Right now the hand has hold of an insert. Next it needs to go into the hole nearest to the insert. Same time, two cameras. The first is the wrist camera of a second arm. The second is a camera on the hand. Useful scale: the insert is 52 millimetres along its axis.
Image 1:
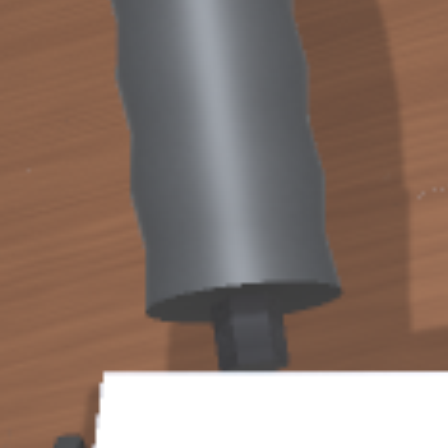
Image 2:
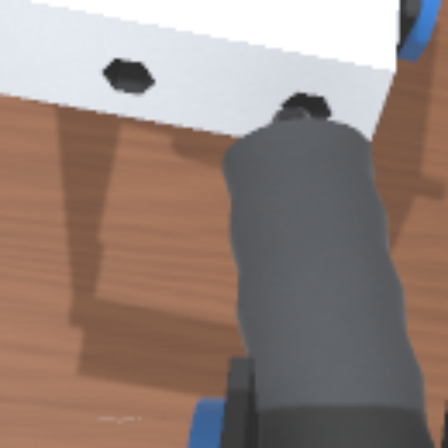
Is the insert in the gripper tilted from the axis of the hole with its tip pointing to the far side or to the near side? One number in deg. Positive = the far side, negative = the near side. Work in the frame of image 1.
8
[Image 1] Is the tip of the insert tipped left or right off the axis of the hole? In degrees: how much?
12 deg right
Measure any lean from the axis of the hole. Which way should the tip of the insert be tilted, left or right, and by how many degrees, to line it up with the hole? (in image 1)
Left, 12 degrees
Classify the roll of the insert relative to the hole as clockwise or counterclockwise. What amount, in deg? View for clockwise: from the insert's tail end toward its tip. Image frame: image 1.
13 deg counterclockwise
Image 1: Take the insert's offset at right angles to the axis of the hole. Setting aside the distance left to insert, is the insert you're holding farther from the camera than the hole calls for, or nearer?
Nearer
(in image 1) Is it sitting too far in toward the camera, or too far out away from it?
Too far in toward the camera
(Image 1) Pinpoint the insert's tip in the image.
(255, 369)
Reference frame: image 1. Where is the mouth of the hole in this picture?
(235, 411)
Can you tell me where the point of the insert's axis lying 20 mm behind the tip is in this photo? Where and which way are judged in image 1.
(223, 144)
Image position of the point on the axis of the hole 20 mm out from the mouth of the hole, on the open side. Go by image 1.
(252, 199)
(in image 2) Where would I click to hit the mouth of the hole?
(306, 109)
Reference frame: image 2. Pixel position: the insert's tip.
(291, 125)
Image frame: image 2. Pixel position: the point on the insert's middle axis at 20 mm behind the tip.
(313, 257)
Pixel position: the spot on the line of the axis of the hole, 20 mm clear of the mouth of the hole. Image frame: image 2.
(291, 256)
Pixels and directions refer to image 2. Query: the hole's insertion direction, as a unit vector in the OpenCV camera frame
[0.06, -0.87, 0.48]
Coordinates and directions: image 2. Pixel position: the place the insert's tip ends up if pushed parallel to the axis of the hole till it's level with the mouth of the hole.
(294, 102)
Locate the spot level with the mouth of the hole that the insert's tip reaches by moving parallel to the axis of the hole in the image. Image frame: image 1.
(252, 407)
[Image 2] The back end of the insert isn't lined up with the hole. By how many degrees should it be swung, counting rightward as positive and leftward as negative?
-10°
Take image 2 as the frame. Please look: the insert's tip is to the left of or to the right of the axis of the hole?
Left
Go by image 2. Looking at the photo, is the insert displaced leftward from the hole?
Yes
